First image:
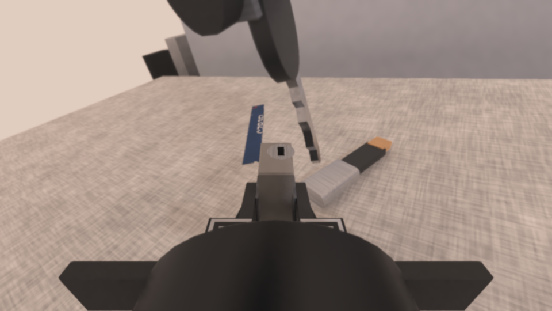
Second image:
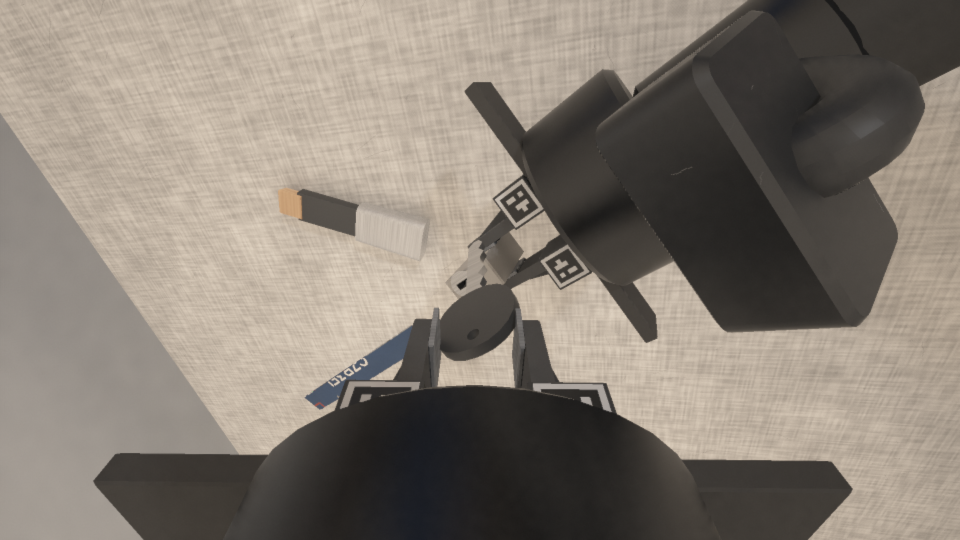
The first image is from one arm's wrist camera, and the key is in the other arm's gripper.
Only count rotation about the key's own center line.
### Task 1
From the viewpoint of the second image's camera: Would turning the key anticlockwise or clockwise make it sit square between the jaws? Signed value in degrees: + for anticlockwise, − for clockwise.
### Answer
-30
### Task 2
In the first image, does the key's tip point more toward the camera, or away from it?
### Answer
Away
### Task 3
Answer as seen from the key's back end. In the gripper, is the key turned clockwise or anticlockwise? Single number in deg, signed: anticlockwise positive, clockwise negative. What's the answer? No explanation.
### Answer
30
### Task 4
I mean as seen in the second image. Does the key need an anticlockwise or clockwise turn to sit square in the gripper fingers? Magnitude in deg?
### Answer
30° clockwise
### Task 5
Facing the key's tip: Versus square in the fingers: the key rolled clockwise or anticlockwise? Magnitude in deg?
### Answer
30° clockwise
